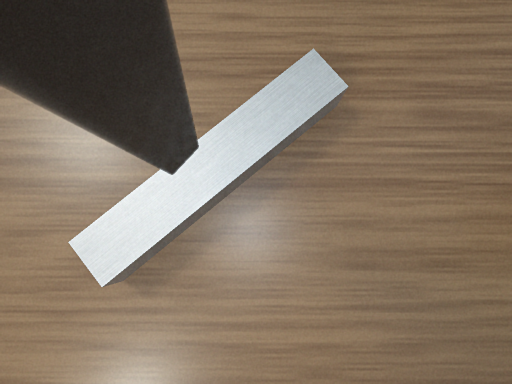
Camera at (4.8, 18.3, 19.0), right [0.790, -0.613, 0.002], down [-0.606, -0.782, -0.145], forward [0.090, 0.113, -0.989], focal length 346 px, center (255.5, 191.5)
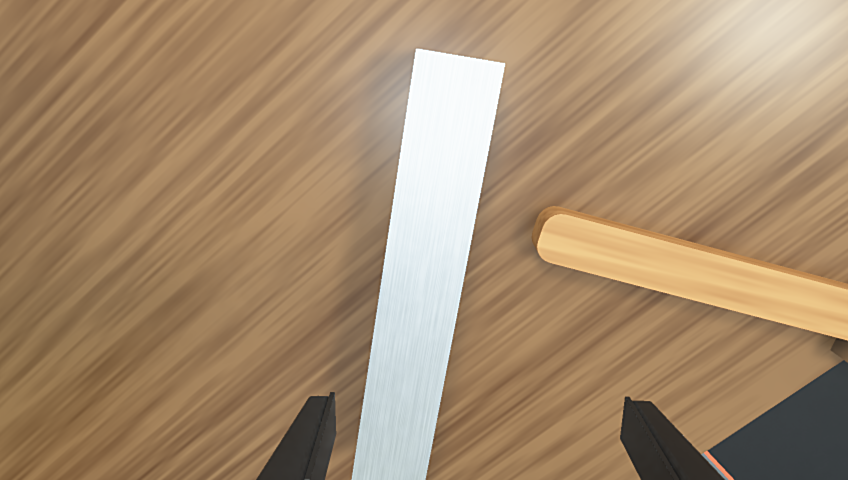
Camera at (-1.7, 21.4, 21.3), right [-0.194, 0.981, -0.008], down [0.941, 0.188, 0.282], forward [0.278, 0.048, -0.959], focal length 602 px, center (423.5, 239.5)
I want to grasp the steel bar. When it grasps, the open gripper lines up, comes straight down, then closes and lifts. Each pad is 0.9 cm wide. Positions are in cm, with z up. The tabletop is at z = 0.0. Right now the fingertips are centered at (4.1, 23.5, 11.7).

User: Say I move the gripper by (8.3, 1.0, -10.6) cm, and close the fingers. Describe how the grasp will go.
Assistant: A finger hits the steel bar on the way in.

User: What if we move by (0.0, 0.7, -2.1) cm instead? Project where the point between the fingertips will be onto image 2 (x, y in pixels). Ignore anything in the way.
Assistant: (502, 365)

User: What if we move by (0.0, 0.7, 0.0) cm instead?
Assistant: (515, 421)
